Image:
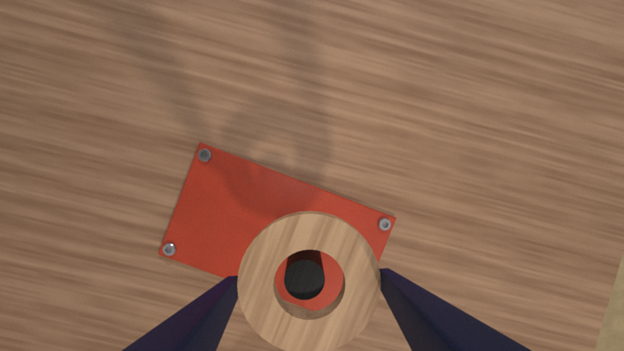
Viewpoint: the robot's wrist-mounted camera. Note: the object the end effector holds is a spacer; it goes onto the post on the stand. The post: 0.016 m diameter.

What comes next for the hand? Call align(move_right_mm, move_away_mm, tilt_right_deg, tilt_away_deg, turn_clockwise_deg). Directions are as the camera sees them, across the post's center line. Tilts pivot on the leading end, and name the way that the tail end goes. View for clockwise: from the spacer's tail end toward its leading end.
align(-1.8, 1.4, 0, 0, 0)
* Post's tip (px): [304, 280]
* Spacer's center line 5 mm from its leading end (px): [309, 284]
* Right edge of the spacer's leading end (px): [376, 276]
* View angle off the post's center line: 24°
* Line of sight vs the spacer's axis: 24°
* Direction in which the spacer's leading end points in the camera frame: [-0.03, -0.05, 1.00]
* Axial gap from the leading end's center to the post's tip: 1.6 mm
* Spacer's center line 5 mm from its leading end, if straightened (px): [309, 283]
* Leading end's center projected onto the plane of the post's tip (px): [309, 276]
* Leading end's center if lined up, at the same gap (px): [304, 281]
